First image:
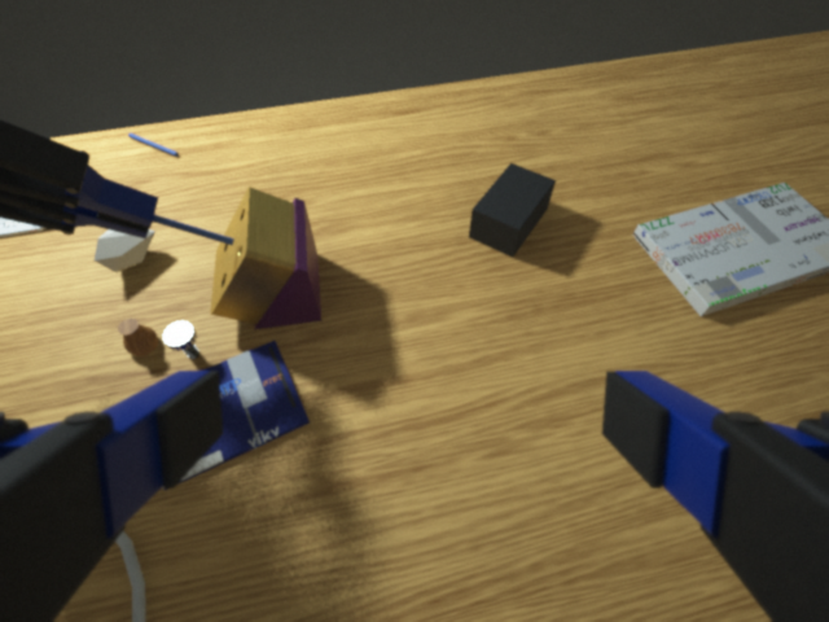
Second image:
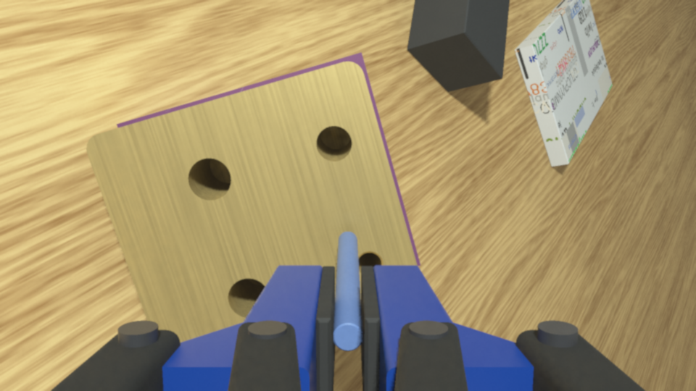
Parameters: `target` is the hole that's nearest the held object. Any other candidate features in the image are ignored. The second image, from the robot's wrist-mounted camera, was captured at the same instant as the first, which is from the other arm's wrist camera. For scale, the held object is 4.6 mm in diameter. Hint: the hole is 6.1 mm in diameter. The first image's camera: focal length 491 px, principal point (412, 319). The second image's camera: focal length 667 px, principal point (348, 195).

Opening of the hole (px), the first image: (240, 250)
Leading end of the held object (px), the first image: (233, 242)
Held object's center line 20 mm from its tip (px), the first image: (199, 231)
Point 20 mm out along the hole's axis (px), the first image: (206, 240)
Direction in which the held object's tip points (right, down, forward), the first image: [0.81, 0.22, 0.54]
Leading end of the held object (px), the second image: (347, 240)
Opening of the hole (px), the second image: (369, 264)
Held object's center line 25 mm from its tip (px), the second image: (347, 270)
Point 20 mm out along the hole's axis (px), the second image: (372, 290)
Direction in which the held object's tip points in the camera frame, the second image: [0.00, -0.18, 0.98]
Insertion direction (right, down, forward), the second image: [0.00, -0.18, 0.98]
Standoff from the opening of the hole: 3.9 mm
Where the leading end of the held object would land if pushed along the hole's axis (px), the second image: (347, 236)
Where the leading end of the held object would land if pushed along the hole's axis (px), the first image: (239, 243)
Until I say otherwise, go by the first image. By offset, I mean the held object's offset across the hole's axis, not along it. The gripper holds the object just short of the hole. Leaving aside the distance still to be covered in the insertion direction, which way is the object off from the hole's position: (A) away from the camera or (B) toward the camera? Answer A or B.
A
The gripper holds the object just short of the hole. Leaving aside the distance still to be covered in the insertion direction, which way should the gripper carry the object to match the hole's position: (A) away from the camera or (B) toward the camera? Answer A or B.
B
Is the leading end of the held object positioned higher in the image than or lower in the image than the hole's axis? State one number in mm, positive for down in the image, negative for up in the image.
-3.9
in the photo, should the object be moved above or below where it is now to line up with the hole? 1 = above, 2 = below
2
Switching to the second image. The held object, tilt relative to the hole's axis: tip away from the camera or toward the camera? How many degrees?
0°
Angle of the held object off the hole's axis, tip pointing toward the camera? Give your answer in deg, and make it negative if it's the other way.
0
